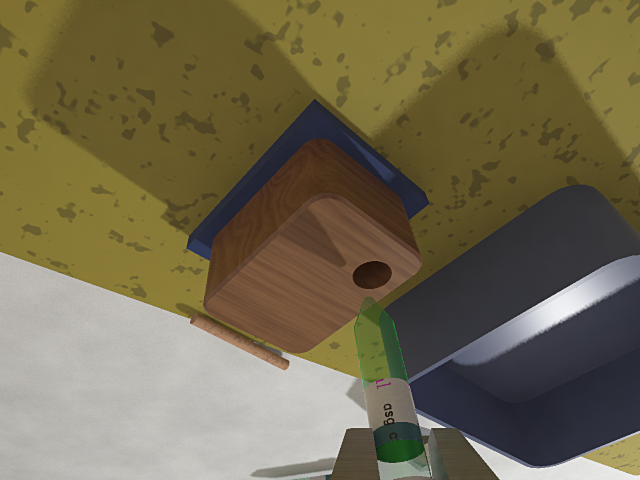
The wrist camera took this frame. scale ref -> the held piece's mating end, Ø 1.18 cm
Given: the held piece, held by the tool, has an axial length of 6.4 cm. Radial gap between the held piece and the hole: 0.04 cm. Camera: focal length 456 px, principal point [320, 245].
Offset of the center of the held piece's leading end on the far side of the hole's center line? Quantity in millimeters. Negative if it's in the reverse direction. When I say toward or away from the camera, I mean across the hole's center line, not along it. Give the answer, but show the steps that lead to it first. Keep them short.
Tip at [368, 299], hole at [372, 275]
Gap along the axis ≈ 6.6 mm
Pushed straight in, it lands at [365, 284]
Its miss has a component of 7.0 px farther from the camera
Scale that way ≈ 2.18 px/mm
Offset = 7.0 / 2.18 = 3.2 mm
Final answer: 3.2
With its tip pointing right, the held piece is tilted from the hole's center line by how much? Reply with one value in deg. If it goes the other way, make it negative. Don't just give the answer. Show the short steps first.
Tip at [368, 299]
50 mm back along its center line: [401, 465]
If it were straight, that would be at [401, 465]
The difference has a component of 0.0 px left
At about 4.44 px/mm, that's 0.0 / 4.44 = 0.0 mm
Its rear end leans asin(0.0 / 50) = 0° that way
Final answer: 0
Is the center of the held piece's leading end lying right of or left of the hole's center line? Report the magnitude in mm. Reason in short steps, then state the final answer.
Tip at [368, 299], hole at [372, 275]
Gap along the axis ≈ 6.6 mm
Pushed straight in, it lands at [365, 284]
Its miss has a component of 8.5 px left
Scale that way ≈ 3.17 px/mm
Offset = 8.5 / 3.17 = 2.7 mm
Final answer: 2.7 mm left
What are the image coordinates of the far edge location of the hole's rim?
[374, 288]
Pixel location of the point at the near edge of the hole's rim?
[369, 261]
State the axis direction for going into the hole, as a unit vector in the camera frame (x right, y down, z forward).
[-0.07, -0.66, 0.75]
